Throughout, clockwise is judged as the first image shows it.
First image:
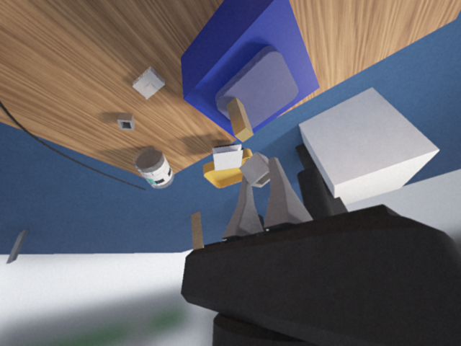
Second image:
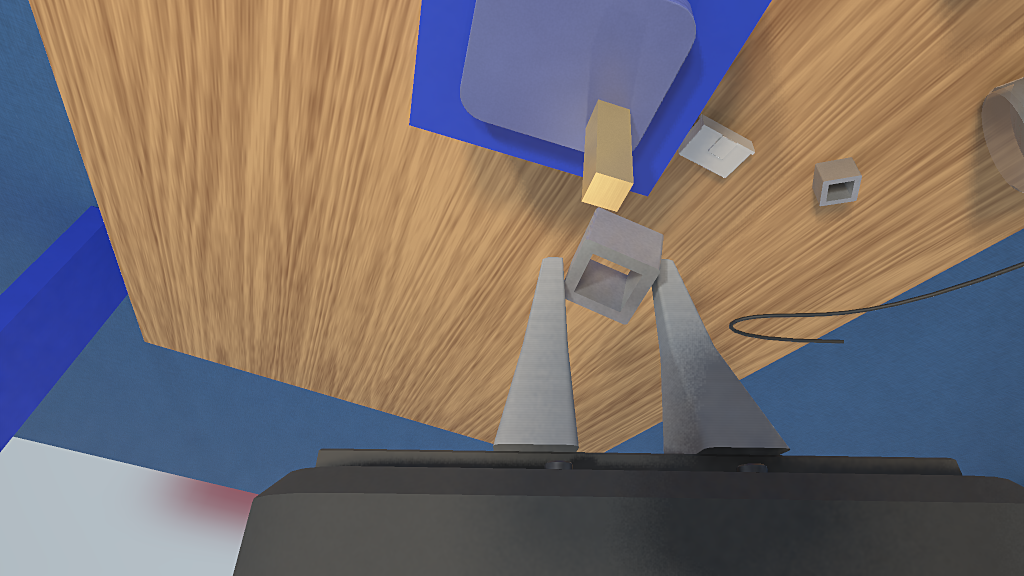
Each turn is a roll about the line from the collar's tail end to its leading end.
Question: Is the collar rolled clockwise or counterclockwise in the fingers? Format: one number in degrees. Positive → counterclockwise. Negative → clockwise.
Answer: -16
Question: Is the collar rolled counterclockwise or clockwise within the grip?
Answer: clockwise
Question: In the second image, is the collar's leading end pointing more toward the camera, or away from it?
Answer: away
